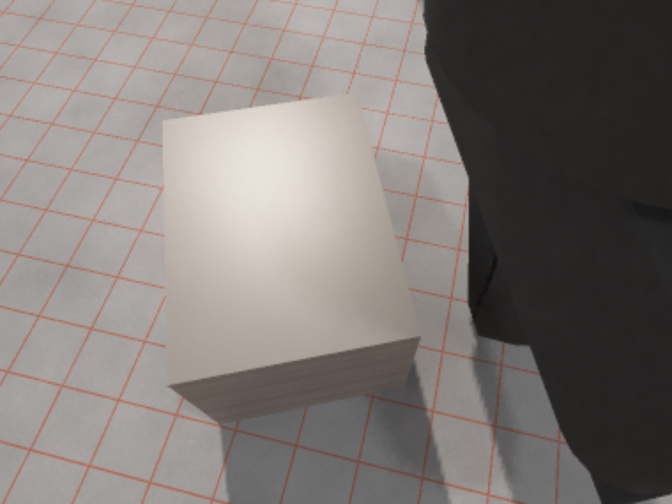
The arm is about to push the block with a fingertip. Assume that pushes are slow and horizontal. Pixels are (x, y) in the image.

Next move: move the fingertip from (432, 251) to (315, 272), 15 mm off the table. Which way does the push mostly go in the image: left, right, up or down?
left

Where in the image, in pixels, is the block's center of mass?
(288, 258)

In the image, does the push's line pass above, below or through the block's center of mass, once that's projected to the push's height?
Through it

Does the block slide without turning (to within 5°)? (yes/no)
yes
